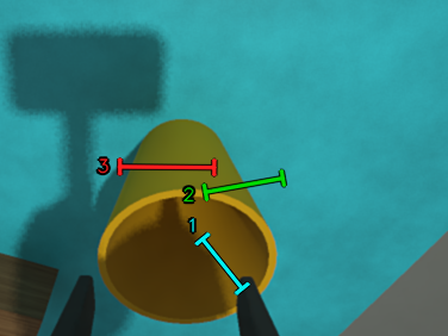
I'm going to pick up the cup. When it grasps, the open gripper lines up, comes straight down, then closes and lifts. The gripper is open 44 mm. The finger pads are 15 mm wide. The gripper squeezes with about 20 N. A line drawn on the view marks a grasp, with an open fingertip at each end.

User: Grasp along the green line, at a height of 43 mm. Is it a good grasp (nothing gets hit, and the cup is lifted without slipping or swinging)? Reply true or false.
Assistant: true
